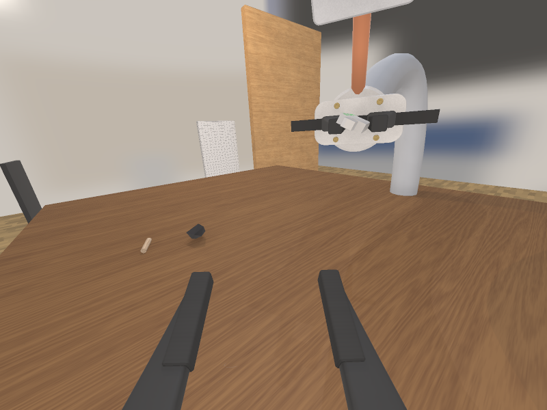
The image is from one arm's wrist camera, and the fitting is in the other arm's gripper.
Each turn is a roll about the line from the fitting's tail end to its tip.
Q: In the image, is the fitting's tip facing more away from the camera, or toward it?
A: toward
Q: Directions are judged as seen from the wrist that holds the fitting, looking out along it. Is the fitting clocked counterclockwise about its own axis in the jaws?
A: yes
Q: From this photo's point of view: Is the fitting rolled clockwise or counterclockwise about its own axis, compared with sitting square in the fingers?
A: clockwise
